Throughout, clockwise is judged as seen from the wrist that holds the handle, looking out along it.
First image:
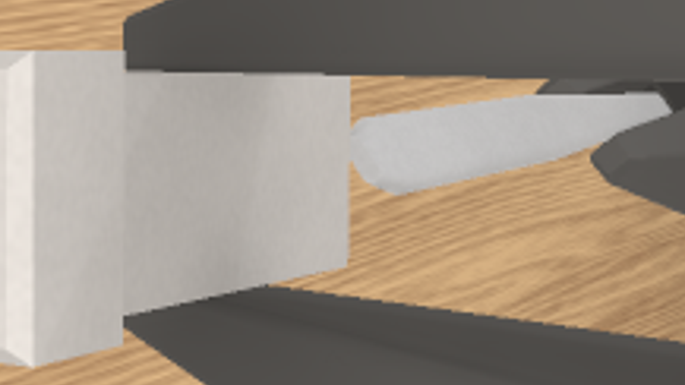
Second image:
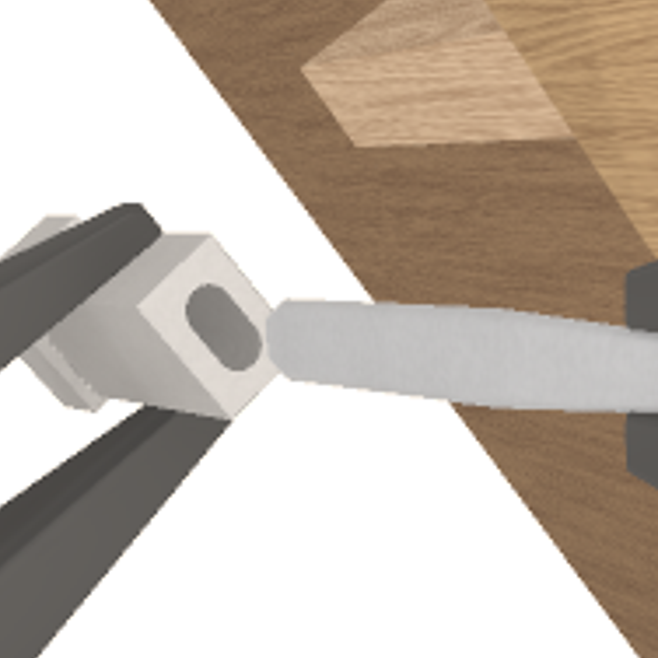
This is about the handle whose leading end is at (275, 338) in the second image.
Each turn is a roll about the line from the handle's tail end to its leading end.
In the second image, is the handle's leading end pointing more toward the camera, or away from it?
away
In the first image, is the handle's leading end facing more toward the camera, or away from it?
toward
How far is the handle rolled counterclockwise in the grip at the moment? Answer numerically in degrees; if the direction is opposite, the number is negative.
+4
